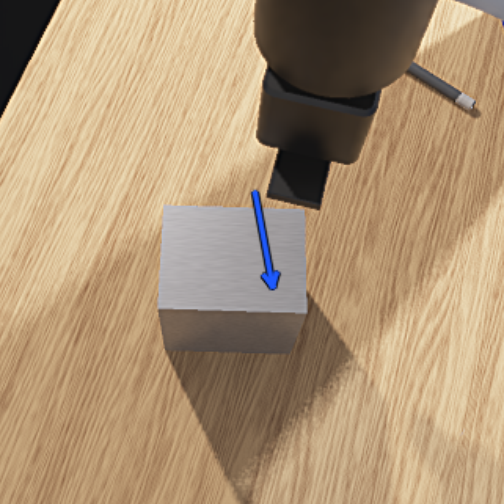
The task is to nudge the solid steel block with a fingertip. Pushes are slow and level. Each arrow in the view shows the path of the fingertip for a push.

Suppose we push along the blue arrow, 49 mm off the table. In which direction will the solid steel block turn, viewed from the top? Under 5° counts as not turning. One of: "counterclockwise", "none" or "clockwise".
clockwise
